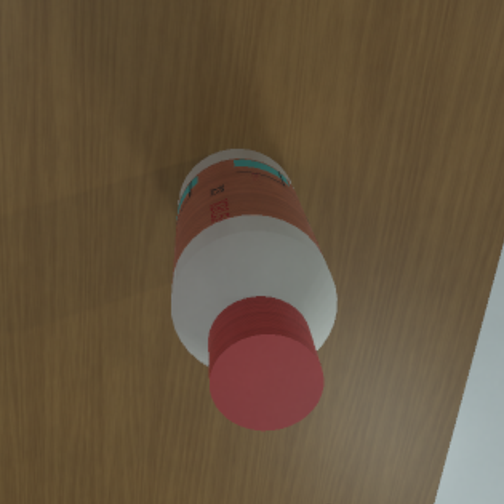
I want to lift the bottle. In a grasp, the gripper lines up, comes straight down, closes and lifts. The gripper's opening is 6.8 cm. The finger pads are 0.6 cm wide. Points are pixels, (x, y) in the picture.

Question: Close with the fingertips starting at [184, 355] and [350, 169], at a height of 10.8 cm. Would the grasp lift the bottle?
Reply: No
